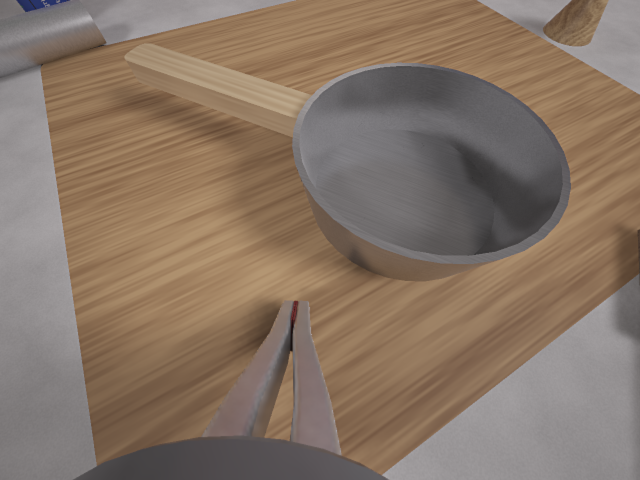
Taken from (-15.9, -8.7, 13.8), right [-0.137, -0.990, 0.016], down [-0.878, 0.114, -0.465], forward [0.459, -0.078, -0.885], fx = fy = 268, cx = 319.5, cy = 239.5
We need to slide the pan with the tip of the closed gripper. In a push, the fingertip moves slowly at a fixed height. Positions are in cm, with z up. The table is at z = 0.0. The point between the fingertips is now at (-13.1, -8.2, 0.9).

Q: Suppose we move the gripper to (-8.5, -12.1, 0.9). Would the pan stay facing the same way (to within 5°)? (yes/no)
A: yes

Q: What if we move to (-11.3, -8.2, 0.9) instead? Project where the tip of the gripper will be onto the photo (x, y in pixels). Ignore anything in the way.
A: (292, 279)

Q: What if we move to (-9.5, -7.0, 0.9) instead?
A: (267, 250)

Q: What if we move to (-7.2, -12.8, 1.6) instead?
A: (366, 196)

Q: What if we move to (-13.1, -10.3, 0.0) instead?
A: (337, 313)

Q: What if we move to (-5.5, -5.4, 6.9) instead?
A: (199, 101)
